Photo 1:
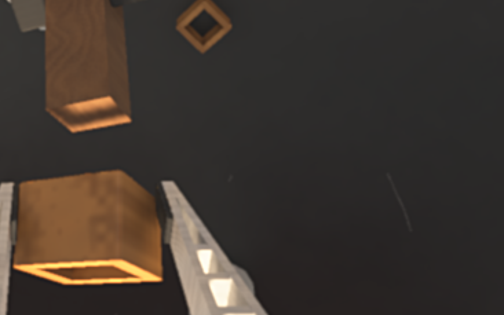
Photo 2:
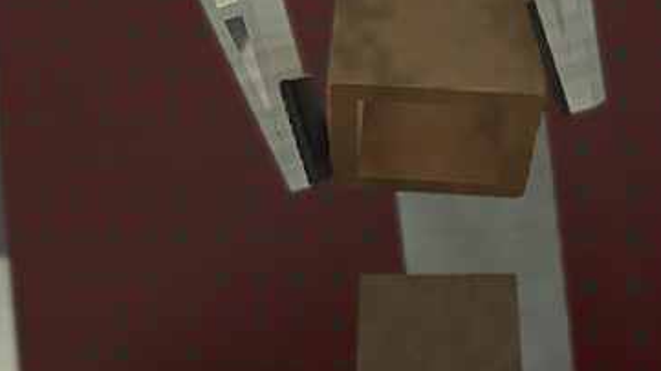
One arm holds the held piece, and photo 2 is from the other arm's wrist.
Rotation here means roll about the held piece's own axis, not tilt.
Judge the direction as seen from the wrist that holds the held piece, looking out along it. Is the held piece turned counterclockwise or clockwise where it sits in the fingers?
counterclockwise

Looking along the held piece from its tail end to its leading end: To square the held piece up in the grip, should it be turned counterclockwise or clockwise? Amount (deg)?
29 deg clockwise

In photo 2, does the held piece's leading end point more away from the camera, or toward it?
toward

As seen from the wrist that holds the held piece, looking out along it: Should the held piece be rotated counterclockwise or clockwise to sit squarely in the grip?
clockwise
